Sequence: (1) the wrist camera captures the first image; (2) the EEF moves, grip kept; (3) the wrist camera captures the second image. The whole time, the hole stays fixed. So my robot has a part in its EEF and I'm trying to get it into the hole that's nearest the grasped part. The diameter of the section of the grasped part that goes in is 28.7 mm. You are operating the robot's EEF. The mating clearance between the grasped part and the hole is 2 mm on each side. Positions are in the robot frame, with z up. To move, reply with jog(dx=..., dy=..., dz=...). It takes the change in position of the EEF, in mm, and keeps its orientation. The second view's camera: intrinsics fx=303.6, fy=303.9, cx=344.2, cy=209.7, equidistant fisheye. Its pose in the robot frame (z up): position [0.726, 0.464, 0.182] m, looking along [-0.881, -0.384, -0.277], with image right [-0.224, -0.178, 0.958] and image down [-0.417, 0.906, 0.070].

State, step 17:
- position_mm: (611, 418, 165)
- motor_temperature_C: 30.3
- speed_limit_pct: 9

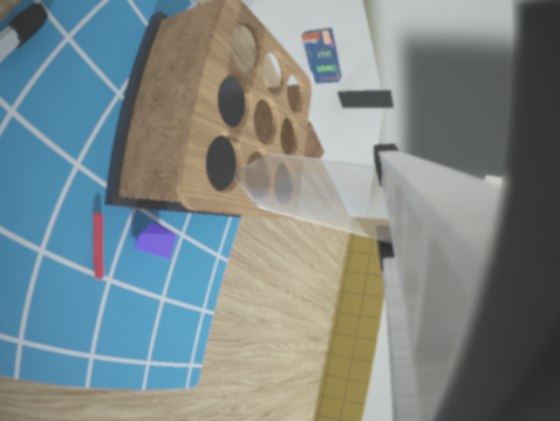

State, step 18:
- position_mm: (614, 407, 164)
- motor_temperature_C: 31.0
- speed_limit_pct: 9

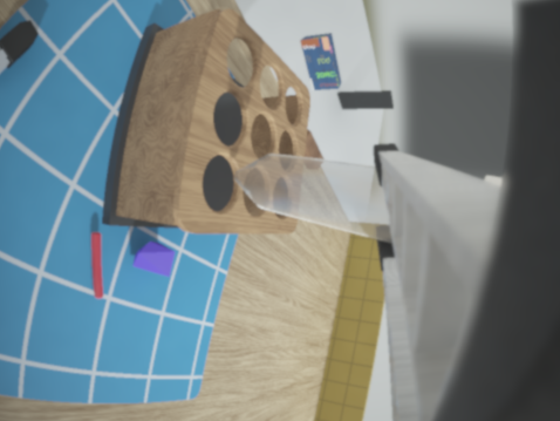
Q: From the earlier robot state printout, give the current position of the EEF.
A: (614, 407, 164)
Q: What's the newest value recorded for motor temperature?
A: 31.0 C
